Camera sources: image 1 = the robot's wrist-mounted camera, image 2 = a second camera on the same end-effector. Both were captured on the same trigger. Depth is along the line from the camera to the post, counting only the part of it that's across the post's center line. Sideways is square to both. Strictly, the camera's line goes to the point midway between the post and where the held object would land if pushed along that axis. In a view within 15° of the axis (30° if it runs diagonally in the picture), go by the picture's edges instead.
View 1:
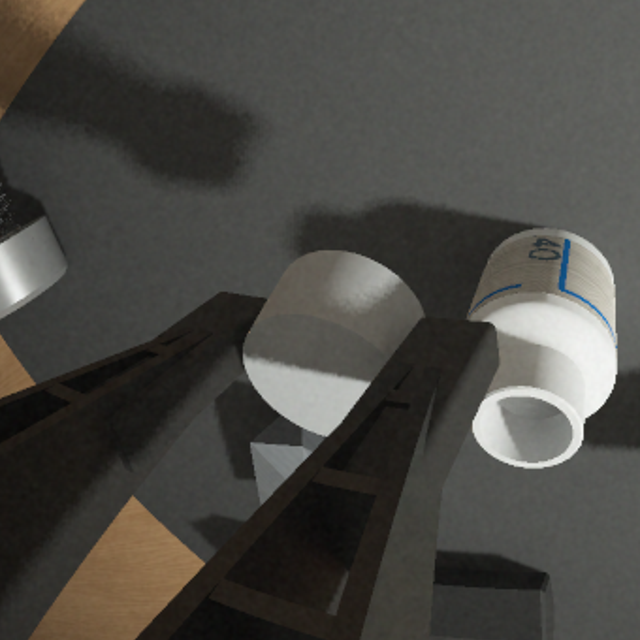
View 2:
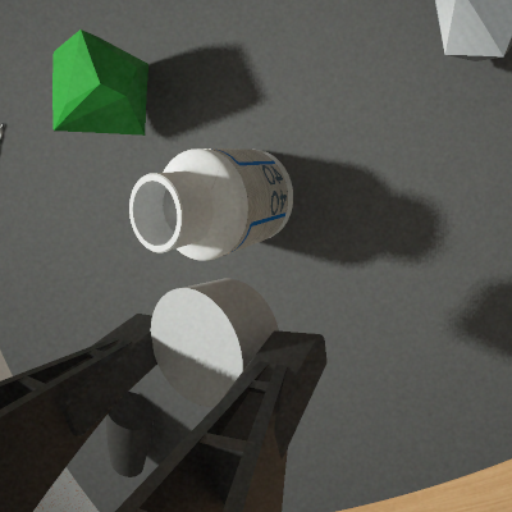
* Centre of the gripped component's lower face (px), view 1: (351, 314)
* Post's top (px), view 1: (526, 430)
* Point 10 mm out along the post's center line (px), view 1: (520, 472)
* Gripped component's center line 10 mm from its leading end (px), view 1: (332, 359)
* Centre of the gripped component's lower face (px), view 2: (234, 332)
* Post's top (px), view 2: (153, 213)
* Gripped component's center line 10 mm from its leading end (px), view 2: (207, 343)
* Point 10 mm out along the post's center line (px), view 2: (125, 219)
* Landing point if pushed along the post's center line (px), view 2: (242, 326)
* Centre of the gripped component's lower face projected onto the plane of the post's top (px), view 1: (358, 303)

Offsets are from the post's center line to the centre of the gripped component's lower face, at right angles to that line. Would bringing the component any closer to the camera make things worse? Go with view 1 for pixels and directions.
Yes

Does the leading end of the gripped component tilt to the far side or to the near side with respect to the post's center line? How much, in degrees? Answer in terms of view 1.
Near side, 6°

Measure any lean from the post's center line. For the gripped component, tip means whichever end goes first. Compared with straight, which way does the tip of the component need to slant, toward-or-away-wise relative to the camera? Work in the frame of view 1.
Away from the camera

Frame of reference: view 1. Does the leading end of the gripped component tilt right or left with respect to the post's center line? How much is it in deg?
Left, 5°
